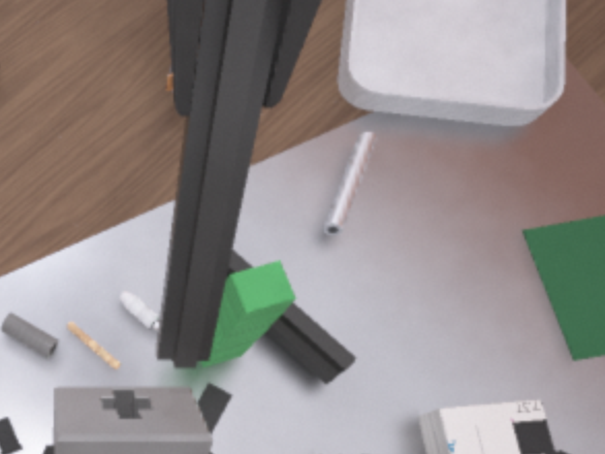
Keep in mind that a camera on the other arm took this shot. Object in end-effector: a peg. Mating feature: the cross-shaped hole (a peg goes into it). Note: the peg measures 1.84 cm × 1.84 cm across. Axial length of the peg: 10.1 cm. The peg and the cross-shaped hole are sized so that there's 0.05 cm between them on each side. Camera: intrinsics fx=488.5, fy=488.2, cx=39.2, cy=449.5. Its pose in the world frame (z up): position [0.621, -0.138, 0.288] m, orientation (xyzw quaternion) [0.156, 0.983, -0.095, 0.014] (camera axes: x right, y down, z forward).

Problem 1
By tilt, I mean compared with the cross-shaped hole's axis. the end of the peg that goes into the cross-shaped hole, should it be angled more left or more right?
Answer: left
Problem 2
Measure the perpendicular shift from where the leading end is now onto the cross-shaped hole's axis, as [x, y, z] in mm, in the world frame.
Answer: [16.7, -5.8, 0.7]
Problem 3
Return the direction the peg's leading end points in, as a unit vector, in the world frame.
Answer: [0.22, 0.63, -0.75]
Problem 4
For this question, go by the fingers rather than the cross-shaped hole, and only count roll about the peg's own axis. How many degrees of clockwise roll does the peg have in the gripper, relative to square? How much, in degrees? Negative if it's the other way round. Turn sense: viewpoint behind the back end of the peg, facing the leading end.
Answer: 0
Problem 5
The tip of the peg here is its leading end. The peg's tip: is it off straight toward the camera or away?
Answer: Toward, by 2°.
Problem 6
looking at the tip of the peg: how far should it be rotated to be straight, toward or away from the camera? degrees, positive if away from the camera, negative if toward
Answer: +2°
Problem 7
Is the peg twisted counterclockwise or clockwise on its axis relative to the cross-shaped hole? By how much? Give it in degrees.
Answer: clockwise, 6°
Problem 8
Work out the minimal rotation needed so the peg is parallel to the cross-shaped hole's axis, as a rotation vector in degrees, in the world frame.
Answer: [-3, 0, -1]
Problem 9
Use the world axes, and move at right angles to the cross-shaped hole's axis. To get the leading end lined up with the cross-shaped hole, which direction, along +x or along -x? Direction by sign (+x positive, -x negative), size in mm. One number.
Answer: +16.7
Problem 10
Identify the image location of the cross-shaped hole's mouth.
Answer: [126, 403]
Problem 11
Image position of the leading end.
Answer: [181, 356]
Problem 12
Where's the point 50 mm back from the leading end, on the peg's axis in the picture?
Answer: [206, 207]
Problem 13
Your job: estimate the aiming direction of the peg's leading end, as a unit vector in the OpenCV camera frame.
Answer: [0.03, 0.79, 0.61]
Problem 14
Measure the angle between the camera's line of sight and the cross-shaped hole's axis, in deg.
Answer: 55°
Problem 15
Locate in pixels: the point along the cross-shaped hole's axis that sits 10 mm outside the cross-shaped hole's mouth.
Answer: [129, 381]
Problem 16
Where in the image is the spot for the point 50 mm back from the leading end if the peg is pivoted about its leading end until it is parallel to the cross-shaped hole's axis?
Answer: [213, 209]
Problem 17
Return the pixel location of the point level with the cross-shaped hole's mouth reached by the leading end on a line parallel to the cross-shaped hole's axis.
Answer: [171, 403]
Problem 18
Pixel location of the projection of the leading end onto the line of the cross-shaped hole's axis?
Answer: [133, 355]
